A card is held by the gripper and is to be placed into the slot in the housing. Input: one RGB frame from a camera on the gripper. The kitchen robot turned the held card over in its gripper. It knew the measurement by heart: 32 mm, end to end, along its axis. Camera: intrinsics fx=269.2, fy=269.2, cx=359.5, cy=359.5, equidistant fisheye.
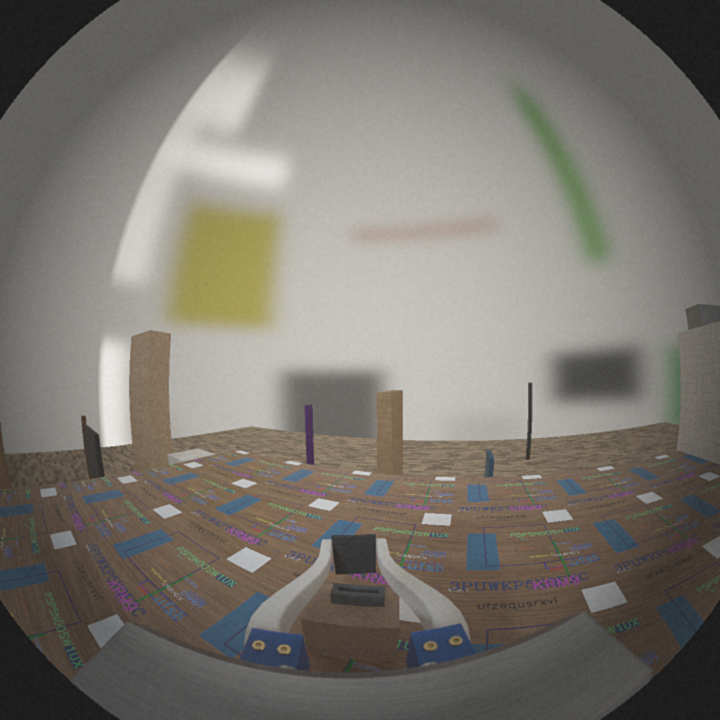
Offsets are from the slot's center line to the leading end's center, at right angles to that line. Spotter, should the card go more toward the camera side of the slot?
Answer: Yes

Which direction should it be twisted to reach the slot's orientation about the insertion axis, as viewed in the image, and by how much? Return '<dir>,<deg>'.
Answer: clockwise,9

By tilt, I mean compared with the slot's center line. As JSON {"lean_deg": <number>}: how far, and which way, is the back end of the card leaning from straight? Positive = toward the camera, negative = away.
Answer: {"lean_deg": 7}

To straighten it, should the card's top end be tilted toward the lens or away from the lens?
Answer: Away from the lens, 7 degrees.

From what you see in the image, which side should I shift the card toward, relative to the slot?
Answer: The right

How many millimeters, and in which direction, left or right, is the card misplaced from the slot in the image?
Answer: 1.2 mm, left

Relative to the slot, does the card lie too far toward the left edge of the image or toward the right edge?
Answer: It lies too far toward the left edge.
